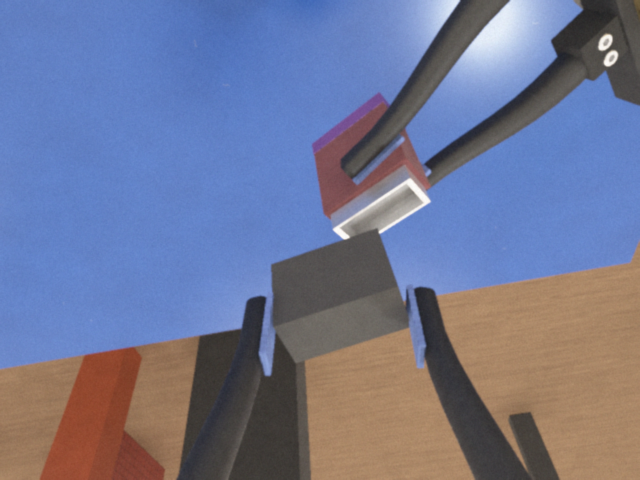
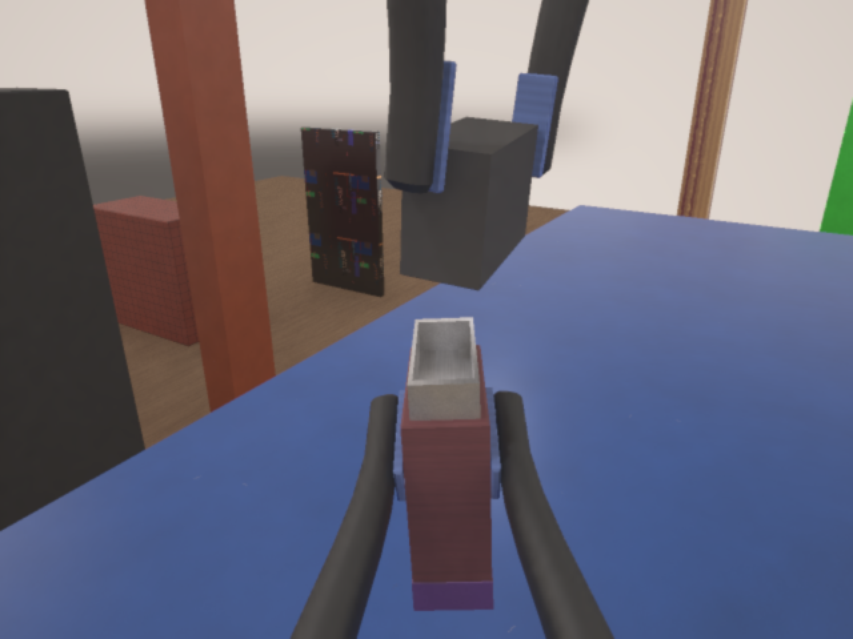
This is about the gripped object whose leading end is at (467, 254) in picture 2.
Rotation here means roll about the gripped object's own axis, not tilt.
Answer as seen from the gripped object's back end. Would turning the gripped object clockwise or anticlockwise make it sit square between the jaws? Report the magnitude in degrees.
Clockwise, 14.4 degrees
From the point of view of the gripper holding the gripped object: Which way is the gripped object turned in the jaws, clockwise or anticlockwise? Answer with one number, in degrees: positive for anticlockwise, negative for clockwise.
+14.4
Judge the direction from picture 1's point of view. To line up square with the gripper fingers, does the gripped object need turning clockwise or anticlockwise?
Clockwise
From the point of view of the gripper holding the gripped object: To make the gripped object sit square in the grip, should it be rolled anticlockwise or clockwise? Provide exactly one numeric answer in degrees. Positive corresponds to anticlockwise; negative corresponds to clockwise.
-14.4
